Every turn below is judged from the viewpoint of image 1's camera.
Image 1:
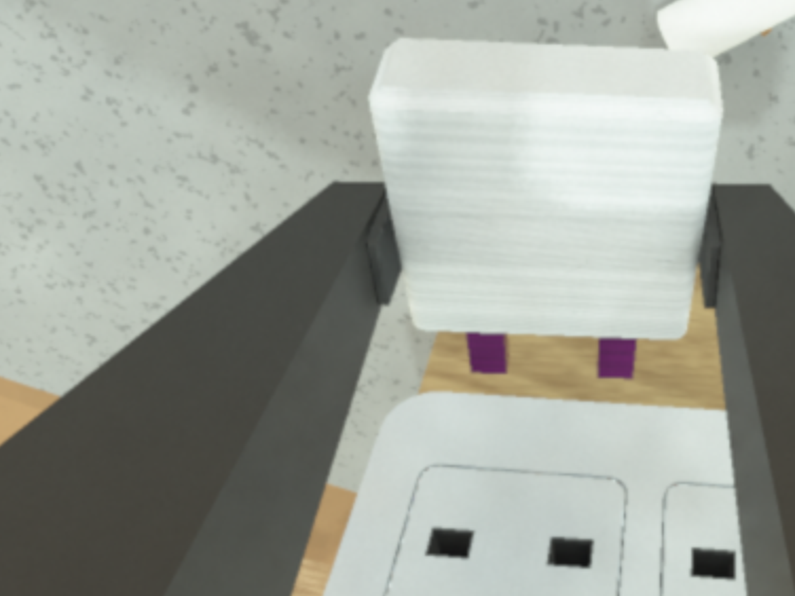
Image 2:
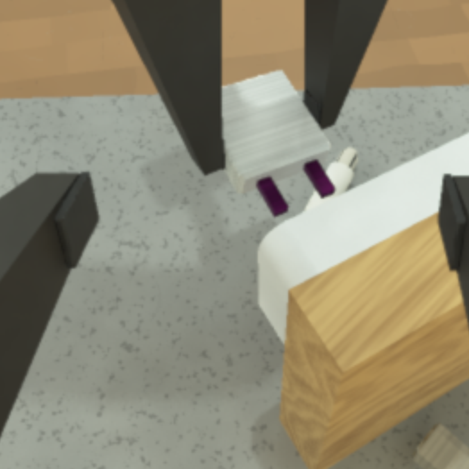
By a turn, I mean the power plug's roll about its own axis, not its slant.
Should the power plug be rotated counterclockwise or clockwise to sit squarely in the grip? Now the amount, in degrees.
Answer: 0°
